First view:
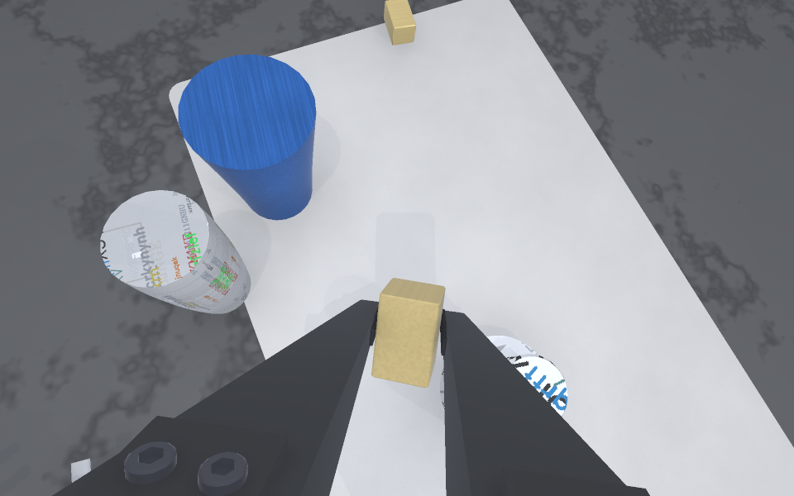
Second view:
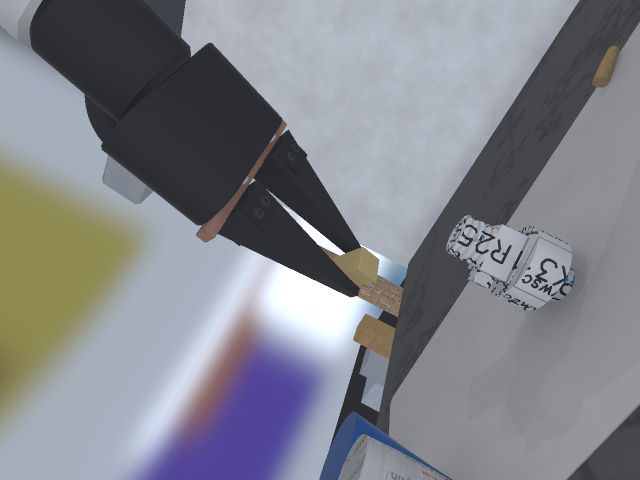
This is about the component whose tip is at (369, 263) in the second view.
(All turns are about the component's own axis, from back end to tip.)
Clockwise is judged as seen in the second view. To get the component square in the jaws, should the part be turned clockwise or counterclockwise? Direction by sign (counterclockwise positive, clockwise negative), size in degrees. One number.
-8

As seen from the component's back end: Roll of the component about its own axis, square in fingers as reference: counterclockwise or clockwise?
Clockwise
